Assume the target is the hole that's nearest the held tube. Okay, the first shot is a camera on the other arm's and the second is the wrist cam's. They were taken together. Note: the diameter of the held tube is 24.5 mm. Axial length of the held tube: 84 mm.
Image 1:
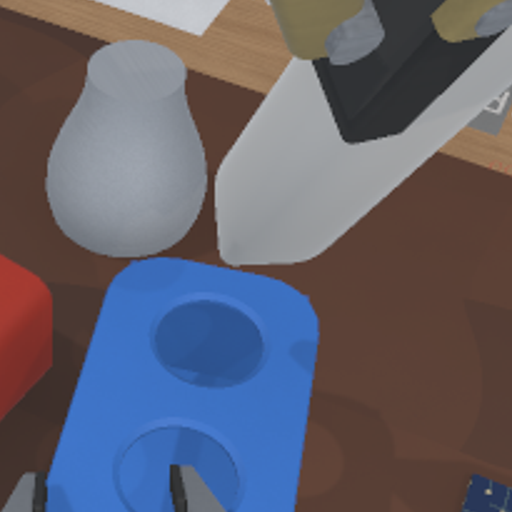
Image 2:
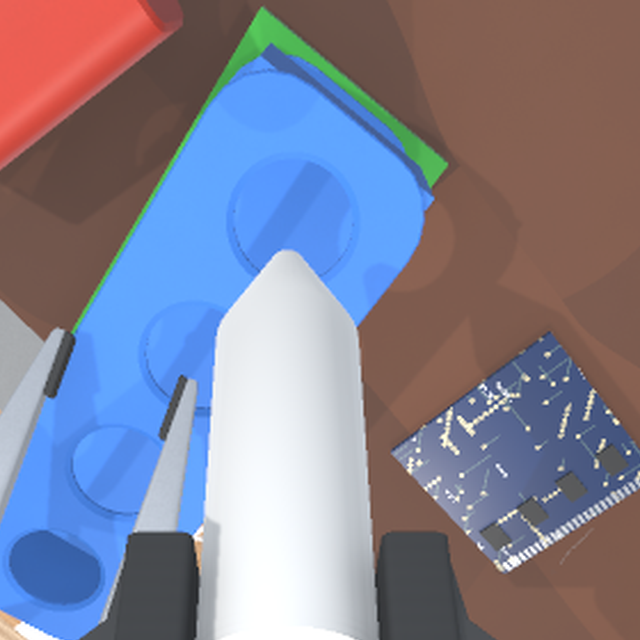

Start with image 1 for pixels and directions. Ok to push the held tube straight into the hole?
Not yet. Swing the held tube's back end 14.6 degrees to the left and 16.1 degrees further from the camera, pivoting on its tip. Then push it straight in.
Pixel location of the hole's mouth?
(209, 338)
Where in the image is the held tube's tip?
(233, 251)
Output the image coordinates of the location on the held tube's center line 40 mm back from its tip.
(328, 143)
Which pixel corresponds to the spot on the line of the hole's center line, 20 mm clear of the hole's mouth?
(225, 279)
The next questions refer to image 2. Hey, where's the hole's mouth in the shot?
(293, 224)
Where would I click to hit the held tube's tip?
(287, 264)
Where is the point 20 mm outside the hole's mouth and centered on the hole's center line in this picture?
(289, 250)
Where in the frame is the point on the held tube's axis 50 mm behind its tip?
(287, 470)
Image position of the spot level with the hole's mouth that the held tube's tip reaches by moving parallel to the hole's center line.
(293, 225)
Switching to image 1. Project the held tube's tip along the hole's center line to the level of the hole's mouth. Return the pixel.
(210, 339)
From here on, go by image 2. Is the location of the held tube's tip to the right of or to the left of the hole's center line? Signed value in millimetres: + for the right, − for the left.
0
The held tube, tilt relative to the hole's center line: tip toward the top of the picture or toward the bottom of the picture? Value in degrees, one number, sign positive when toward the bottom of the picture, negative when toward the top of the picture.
-21.4
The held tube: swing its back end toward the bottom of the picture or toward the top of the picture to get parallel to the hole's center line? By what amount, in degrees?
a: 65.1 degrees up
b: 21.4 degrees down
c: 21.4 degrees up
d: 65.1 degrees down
c
